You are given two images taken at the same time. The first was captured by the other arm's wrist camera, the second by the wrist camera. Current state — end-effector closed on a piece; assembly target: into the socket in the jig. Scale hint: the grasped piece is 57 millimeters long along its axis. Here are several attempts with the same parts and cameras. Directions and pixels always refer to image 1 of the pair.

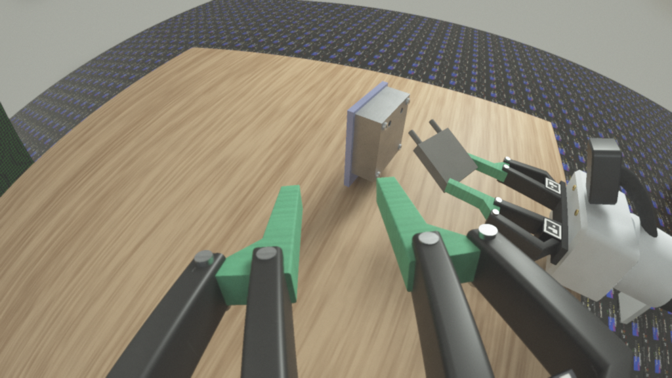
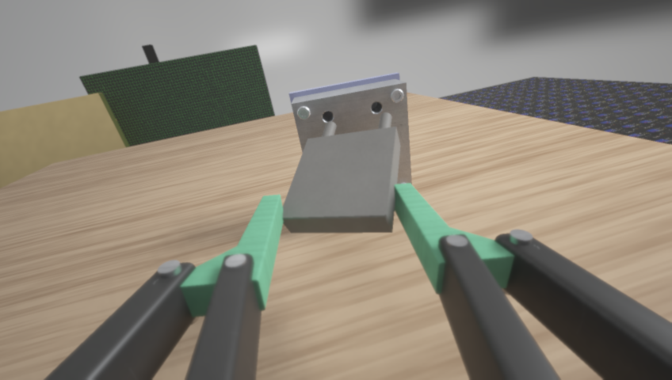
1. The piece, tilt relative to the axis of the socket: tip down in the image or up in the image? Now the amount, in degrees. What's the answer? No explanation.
31 degrees up
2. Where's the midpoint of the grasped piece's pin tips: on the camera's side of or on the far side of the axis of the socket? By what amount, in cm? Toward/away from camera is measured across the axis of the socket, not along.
0.0 cm
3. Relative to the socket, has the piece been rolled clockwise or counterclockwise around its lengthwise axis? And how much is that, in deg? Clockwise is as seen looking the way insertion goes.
8 degrees counterclockwise
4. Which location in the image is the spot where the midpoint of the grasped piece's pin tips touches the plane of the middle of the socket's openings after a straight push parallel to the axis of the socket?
(396, 116)
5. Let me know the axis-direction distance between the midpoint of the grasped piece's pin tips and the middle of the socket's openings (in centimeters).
2.3

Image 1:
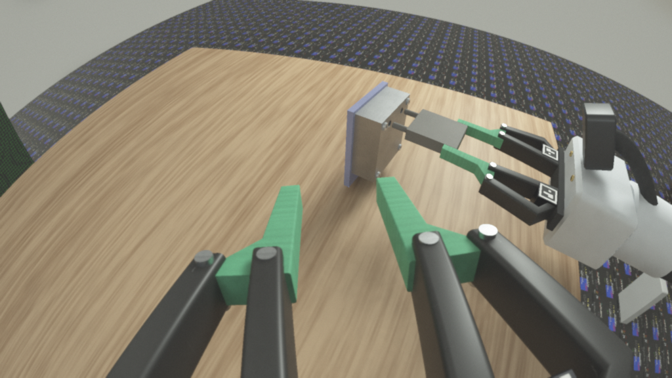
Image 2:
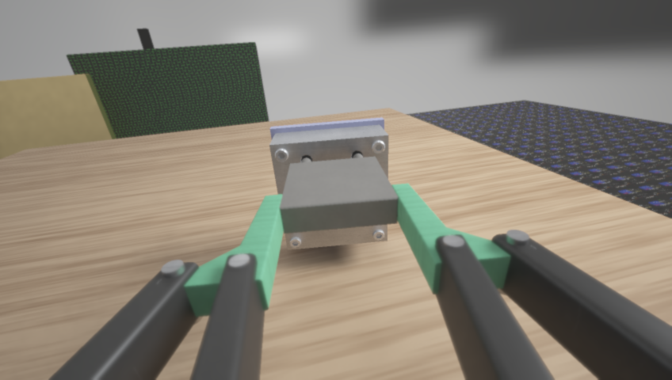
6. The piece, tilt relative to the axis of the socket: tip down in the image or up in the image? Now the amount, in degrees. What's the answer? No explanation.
0 degrees
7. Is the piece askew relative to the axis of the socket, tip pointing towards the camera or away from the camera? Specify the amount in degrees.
0 degrees
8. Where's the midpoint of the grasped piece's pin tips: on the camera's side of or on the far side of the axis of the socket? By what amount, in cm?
0.0 cm
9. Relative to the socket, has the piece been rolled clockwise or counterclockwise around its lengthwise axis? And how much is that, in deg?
0 degrees
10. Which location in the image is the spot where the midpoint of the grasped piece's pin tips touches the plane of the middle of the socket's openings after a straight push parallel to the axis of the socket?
(396, 116)
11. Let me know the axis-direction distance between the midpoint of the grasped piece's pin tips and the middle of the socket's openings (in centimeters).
0.3

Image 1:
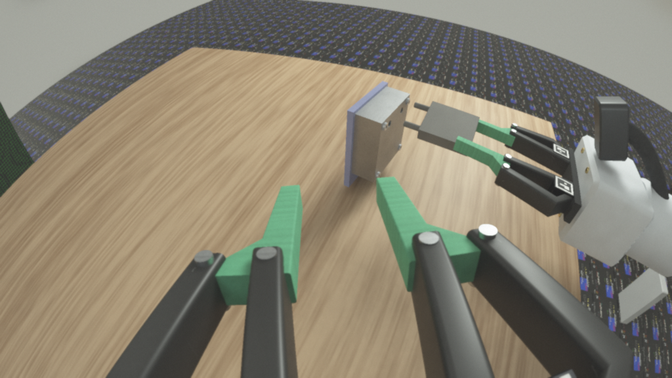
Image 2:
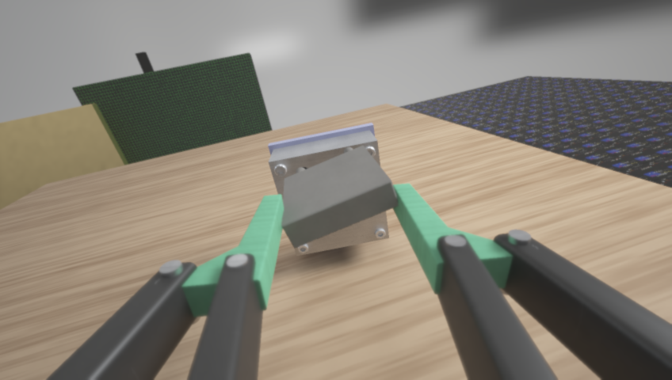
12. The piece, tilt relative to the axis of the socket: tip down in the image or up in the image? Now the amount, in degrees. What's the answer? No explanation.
2 degrees down
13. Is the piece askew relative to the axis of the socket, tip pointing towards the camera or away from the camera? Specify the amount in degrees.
3 degrees towards
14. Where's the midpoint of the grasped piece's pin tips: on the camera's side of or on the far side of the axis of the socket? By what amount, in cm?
0.5 cm to the camera's side
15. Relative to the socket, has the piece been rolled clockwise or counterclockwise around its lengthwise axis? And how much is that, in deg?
11 degrees counterclockwise
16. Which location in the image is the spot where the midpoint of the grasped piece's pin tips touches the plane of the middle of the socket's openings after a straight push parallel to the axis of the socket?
(397, 109)
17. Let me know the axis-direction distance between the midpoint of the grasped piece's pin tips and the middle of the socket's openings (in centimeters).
1.1

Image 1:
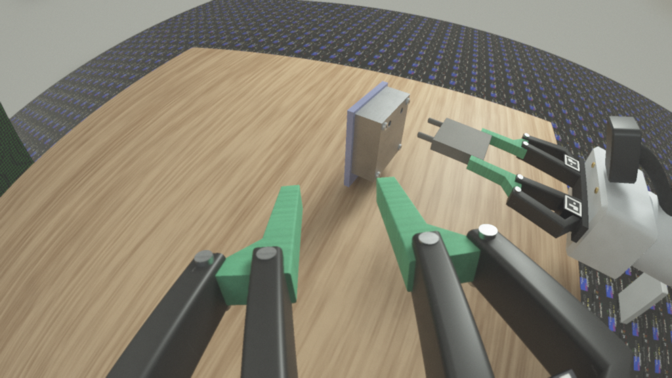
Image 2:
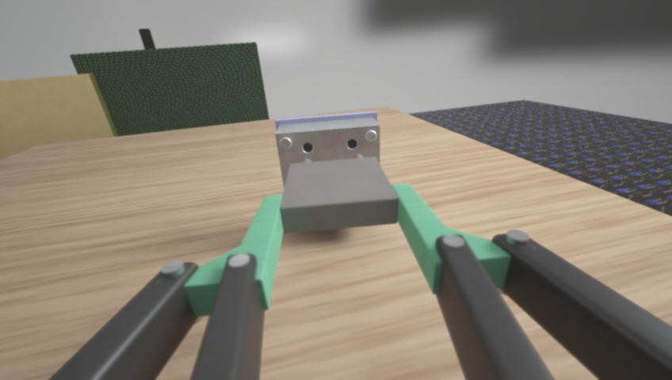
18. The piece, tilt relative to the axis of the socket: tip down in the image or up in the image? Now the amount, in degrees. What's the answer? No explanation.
0 degrees
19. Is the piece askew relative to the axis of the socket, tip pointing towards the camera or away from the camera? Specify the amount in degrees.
0 degrees
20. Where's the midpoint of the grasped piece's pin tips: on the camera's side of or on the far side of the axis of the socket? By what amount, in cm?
0.0 cm
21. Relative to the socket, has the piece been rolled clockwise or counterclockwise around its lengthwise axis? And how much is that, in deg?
0 degrees
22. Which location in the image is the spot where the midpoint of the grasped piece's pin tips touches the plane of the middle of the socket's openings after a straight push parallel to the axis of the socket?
(396, 116)
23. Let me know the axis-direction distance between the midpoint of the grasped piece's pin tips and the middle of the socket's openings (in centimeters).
2.5
